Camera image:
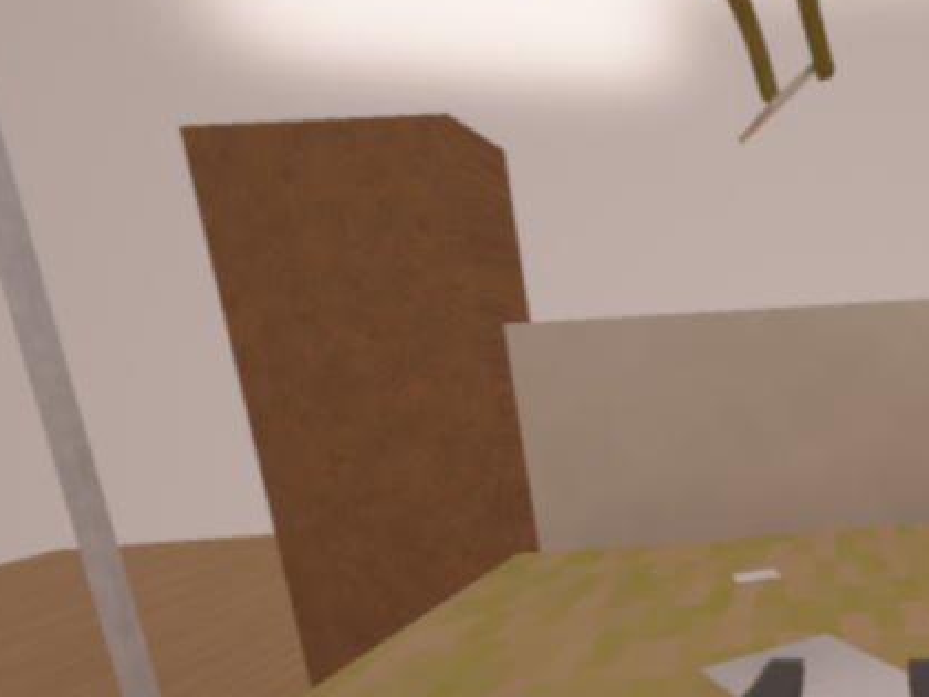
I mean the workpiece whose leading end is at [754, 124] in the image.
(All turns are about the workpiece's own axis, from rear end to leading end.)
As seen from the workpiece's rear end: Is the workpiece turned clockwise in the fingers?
yes
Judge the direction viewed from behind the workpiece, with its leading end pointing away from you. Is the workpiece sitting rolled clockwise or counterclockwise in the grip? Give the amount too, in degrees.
clockwise, 15.2 degrees
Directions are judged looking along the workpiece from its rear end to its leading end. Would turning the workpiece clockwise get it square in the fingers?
no
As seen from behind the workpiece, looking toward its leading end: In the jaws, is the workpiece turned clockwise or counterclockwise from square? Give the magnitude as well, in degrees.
clockwise, 15.2 degrees
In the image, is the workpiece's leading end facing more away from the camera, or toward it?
toward
